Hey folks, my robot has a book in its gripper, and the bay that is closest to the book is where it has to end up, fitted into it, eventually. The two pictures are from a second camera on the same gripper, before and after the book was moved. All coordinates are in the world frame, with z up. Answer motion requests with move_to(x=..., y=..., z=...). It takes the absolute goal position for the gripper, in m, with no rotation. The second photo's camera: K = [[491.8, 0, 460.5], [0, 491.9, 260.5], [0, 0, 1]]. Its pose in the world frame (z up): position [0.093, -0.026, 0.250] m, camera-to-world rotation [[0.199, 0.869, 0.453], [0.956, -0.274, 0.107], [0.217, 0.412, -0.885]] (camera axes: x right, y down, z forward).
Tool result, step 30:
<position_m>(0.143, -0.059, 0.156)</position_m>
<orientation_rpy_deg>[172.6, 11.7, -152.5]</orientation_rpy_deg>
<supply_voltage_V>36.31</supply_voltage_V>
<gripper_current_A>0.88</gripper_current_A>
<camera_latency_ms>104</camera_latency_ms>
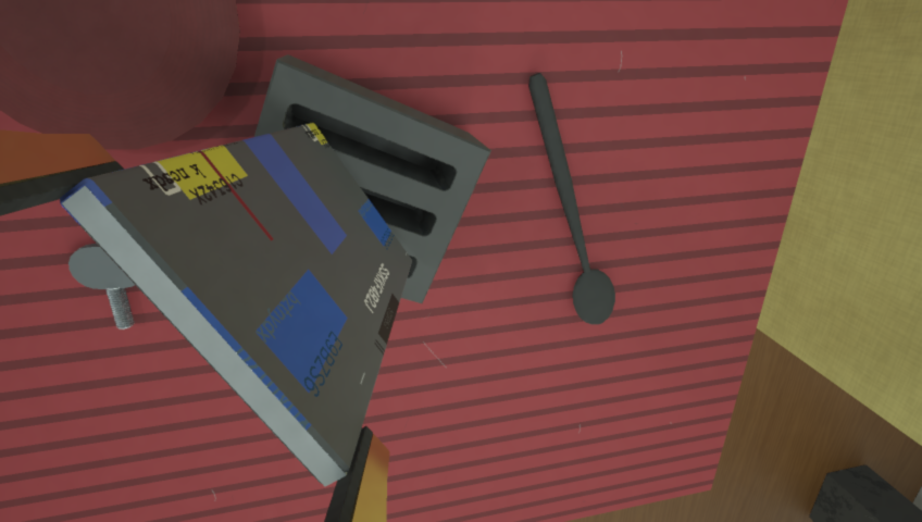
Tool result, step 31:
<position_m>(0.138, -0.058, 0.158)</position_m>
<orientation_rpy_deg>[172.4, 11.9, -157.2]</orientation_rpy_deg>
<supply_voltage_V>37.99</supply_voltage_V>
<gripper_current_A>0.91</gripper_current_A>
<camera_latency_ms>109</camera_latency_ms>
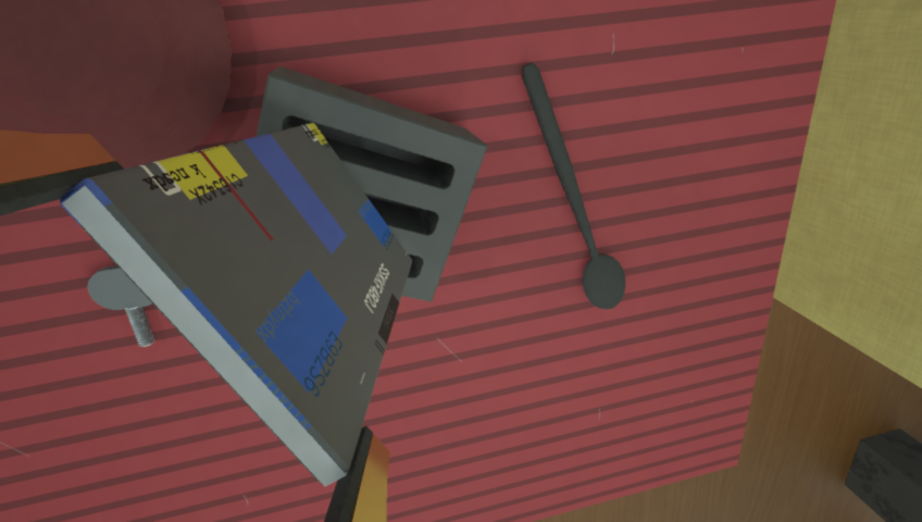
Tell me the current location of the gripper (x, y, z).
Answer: (0.138, -0.058, 0.158)
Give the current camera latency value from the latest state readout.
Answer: 109 ms
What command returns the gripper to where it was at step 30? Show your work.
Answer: Now at (0.138, -0.058, 0.158)
Move by (0.005, -0.001, -0.002)
x: 0.138 + 0.005 = 0.143
y: -0.058 - 0.001 = -0.059
z: 0.158 - 0.002 = 0.156
Answer: move_to(x=0.143, y=-0.059, z=0.156)
